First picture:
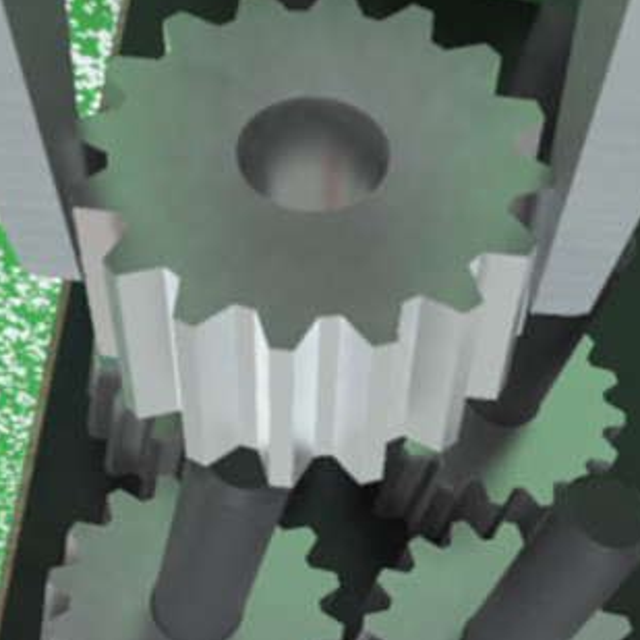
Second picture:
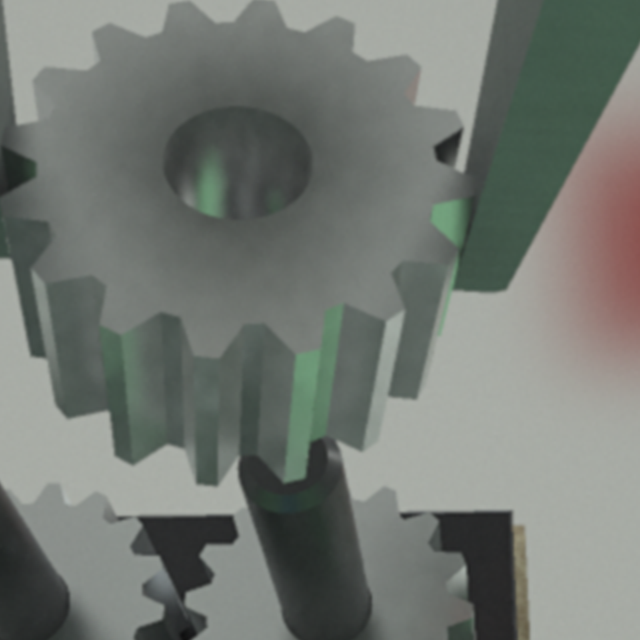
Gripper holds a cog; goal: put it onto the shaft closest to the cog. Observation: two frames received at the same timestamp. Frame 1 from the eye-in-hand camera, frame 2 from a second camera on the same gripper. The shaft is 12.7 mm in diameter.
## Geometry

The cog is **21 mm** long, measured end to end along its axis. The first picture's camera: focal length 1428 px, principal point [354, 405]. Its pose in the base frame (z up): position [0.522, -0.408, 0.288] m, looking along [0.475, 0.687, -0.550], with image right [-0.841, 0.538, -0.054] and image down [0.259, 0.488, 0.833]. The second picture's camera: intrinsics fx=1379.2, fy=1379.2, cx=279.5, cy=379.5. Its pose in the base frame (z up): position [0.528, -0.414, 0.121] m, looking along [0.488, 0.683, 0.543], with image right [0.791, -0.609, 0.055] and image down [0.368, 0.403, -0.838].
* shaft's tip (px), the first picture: [245, 453]
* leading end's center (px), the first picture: [309, 302]
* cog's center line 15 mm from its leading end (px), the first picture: [311, 201]
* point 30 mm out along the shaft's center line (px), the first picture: [293, 301]
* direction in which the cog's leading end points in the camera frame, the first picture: [-0.04, 0.54, 0.84]
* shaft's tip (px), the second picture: [288, 459]
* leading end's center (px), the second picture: [234, 304]
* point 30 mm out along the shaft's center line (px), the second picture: [249, 311]
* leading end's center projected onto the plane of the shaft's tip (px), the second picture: [276, 456]
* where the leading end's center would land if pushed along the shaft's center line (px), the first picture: [257, 458]
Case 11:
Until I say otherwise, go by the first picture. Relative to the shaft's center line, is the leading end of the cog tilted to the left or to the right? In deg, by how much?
10° right
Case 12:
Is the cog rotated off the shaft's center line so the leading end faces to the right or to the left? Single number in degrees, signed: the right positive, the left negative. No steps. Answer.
+10
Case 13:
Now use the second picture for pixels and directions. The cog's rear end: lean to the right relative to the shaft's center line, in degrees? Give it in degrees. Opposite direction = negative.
+10
